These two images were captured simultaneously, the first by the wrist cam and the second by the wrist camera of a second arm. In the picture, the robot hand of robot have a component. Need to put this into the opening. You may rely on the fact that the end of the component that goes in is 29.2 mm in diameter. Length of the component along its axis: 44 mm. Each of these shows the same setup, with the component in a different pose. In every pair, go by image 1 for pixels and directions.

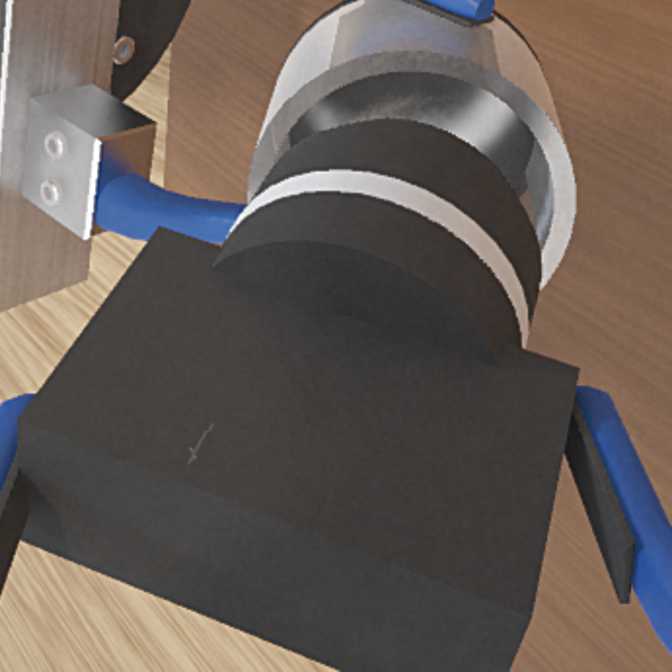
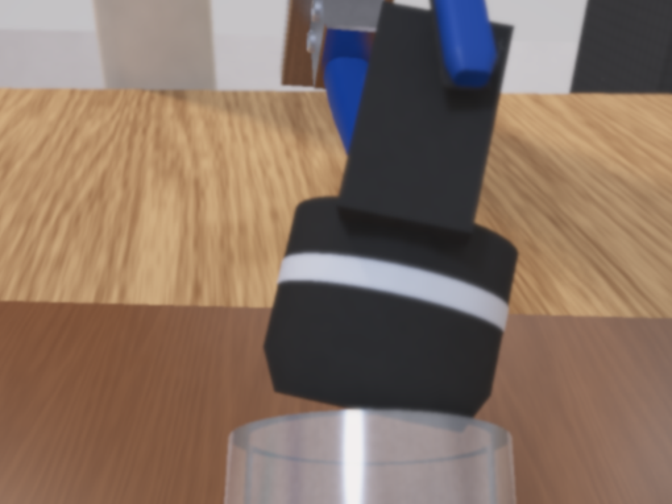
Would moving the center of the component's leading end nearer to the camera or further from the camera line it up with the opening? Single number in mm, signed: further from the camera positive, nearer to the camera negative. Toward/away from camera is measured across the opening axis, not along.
0

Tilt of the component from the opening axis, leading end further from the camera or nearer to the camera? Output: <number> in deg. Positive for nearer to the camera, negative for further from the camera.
+10

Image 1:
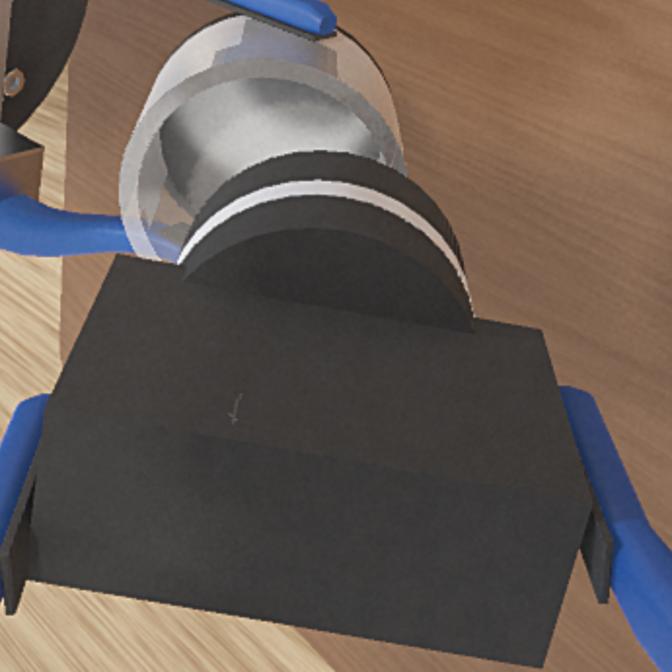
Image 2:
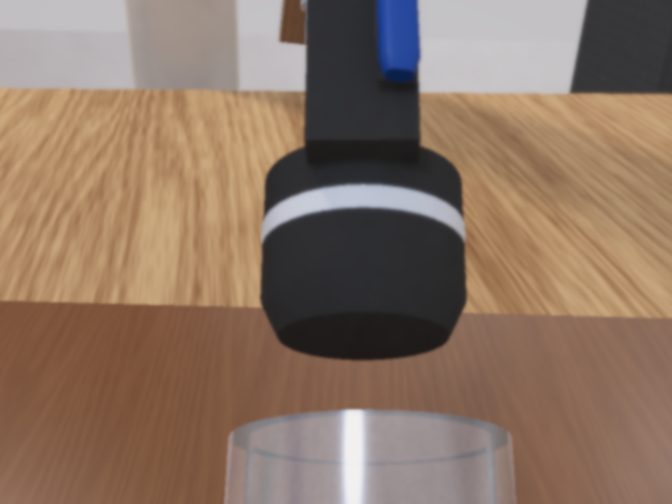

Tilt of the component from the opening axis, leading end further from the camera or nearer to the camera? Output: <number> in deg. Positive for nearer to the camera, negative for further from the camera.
0

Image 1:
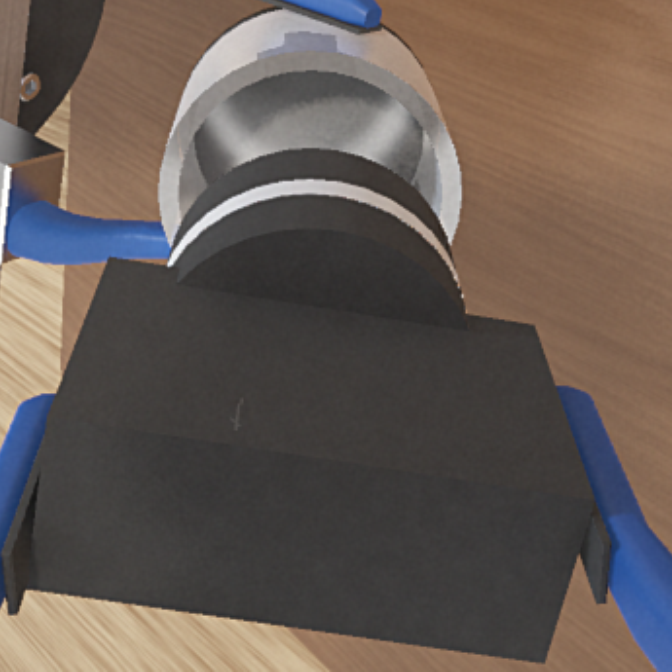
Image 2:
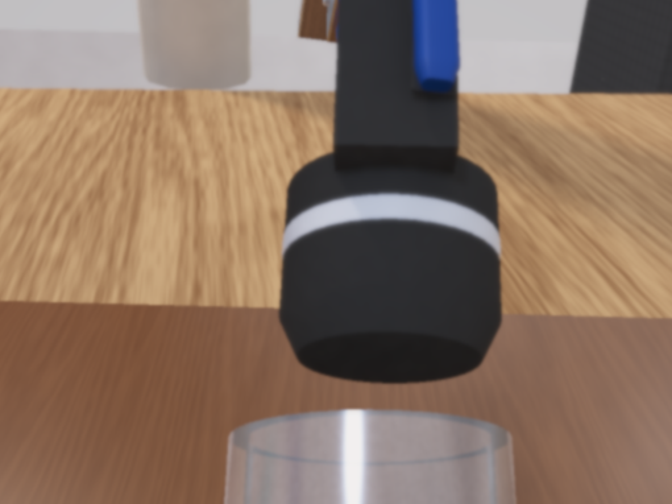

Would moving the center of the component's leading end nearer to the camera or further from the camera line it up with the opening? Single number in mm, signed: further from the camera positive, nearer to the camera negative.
-3

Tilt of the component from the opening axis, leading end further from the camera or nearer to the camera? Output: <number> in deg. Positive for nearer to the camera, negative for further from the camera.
+1

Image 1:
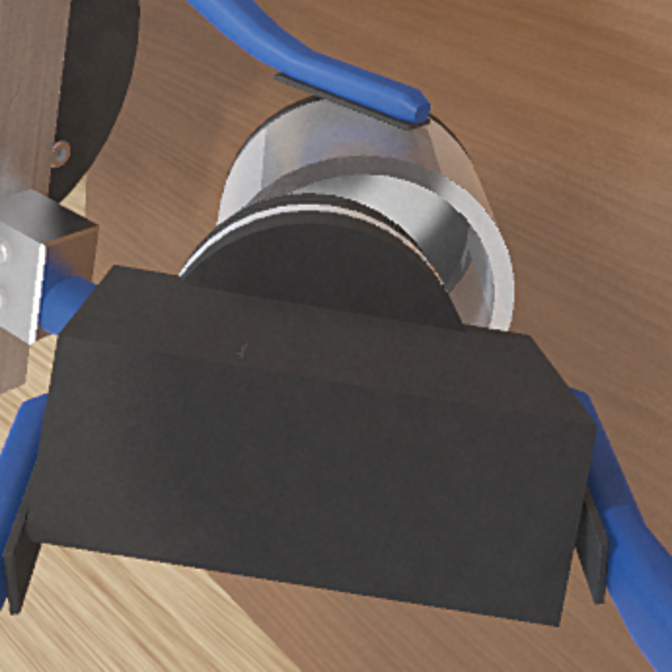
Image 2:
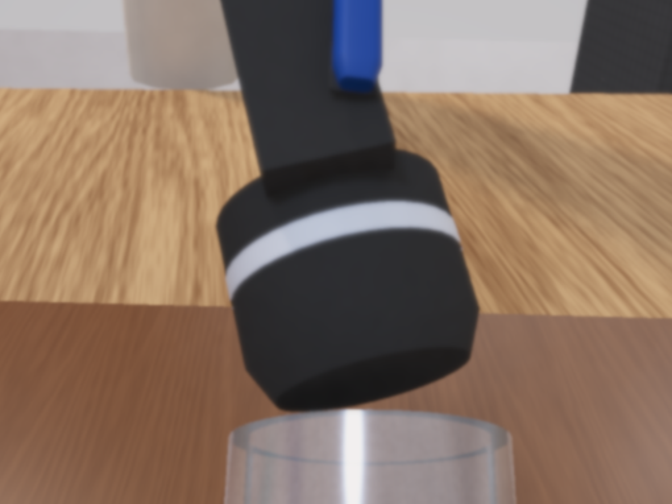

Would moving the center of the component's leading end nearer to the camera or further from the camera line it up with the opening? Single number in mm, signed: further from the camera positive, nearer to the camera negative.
+1

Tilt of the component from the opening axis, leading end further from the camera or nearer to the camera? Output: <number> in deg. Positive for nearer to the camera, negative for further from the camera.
-14

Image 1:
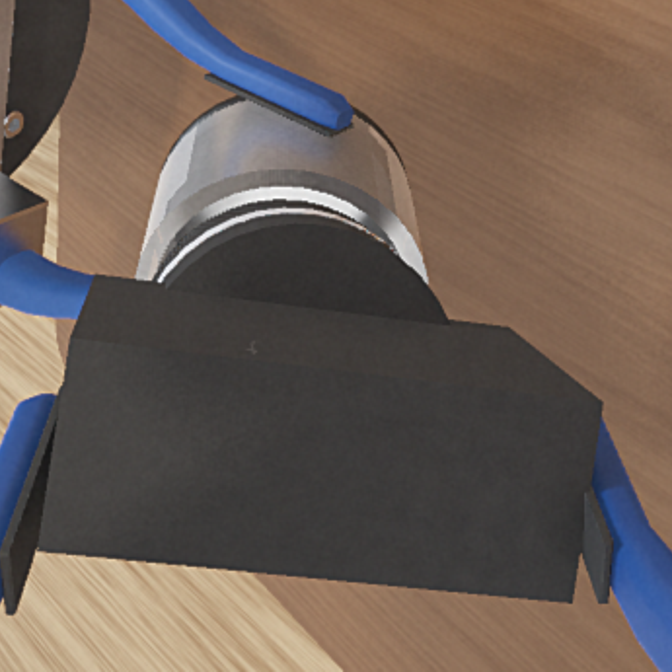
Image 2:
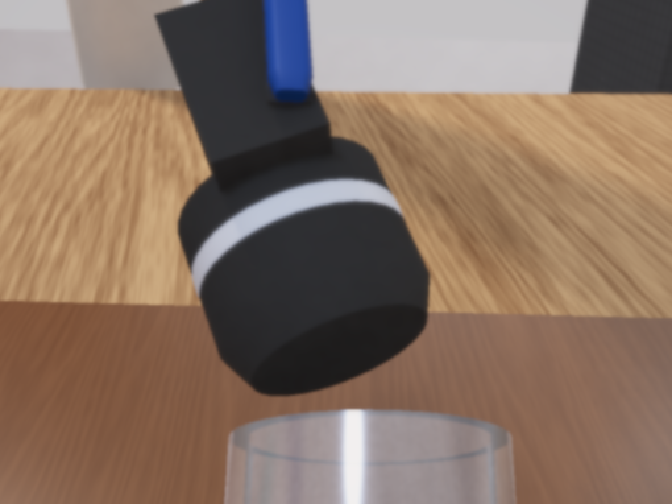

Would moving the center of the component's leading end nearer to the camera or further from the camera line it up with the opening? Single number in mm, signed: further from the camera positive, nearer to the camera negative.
+4

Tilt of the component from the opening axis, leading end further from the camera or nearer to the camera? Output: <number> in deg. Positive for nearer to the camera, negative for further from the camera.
-21
